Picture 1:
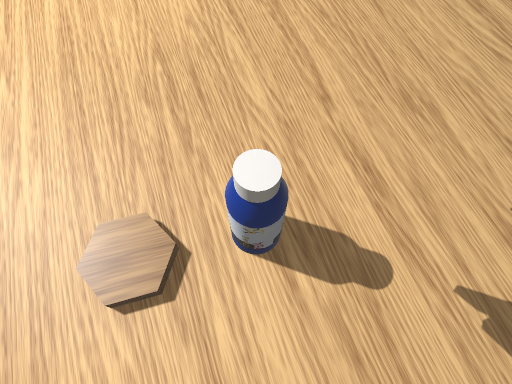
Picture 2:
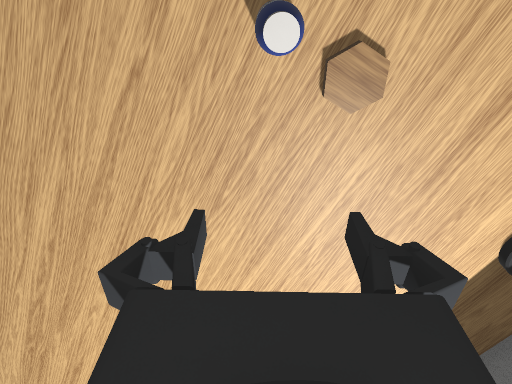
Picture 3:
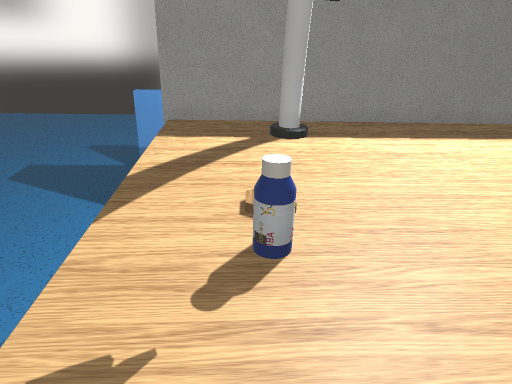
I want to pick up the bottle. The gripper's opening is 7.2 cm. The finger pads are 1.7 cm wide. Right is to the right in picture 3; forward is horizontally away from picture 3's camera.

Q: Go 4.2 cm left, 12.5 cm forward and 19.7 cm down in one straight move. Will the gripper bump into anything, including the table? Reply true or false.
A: false
